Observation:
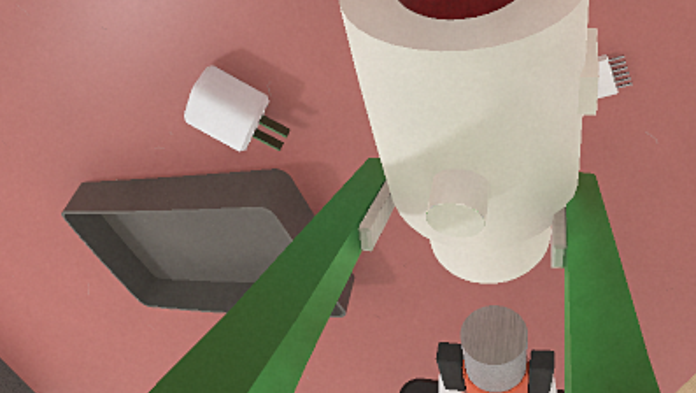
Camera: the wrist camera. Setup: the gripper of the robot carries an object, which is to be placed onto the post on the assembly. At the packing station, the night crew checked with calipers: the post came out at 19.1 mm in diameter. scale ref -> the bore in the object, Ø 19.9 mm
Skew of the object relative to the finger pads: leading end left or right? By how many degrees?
Right, 2°
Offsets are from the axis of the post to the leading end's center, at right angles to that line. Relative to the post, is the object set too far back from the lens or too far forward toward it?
Too far back from the lens, 4 mm.
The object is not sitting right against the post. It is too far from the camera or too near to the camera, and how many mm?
Too far from the camera, by 4 mm.
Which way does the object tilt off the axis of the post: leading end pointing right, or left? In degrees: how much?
Right, 2°
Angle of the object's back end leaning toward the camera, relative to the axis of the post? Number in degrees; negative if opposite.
0
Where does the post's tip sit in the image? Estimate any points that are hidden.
(494, 334)
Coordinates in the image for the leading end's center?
(490, 231)
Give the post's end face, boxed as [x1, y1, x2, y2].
[460, 305, 527, 365]
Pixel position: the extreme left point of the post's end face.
(460, 335)
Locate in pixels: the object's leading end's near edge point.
(492, 284)
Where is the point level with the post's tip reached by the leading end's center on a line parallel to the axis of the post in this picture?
(494, 321)
